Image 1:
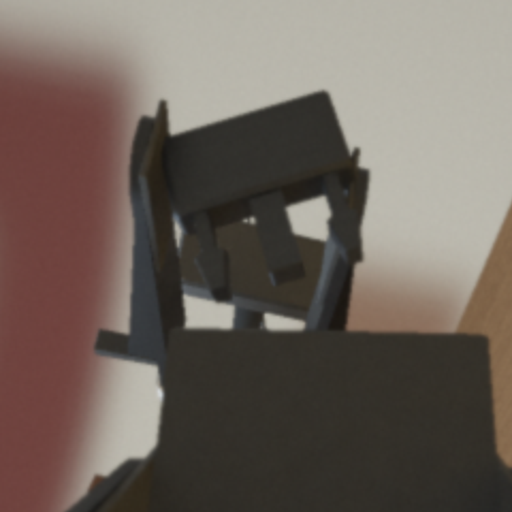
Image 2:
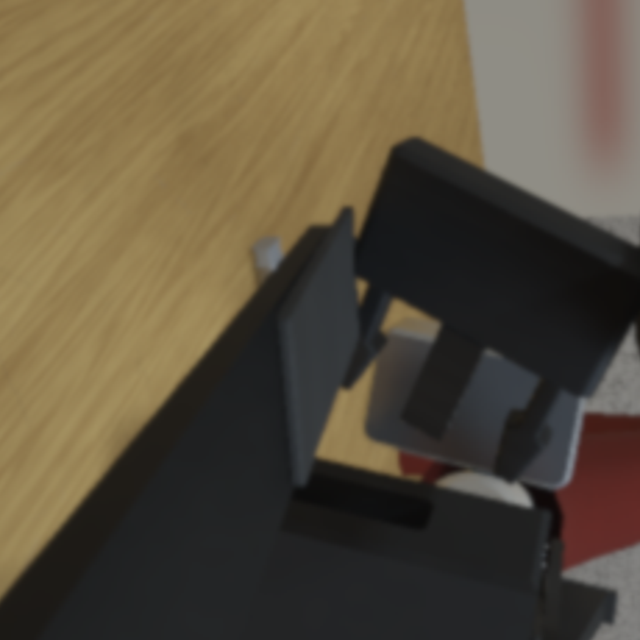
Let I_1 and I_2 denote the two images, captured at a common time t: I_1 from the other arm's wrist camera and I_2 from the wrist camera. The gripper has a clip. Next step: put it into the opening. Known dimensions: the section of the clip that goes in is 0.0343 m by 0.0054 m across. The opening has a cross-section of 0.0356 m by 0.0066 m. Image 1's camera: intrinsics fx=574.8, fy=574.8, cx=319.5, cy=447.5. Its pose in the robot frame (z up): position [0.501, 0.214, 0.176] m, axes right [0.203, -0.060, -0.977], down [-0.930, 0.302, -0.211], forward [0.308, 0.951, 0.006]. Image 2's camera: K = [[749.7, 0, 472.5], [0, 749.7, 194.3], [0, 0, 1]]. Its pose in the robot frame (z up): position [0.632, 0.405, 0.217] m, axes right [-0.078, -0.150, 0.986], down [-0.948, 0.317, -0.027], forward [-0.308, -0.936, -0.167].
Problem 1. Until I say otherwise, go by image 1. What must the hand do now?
Swing the clip's back end 16.2 degrees to the right, pivoting on its leading end. Roll it 6.0 degrees anticlockwise, as seen from its back end. Shift the clip 14.9 mm to the right and 2.8 mm further from the camera. Then push it straight in.

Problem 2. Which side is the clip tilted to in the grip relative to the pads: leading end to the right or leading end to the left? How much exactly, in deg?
Right, 21.6 degrees

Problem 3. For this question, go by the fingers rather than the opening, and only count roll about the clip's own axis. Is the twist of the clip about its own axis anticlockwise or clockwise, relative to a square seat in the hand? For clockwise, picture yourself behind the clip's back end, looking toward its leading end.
Clockwise
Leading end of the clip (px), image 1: (287, 275)
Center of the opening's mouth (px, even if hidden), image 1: (362, 348)
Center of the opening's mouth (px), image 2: (320, 489)
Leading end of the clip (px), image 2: (425, 422)
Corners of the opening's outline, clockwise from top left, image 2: (226, 451), (436, 501), (425, 532), (204, 478)
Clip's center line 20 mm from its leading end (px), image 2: (474, 316)
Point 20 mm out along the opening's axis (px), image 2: (324, 379)
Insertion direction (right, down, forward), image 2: [-0.10, 0.94, 0.33]
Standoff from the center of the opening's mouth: 14.1 mm
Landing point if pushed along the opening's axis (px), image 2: (418, 498)
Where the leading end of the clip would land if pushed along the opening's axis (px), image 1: (284, 339)
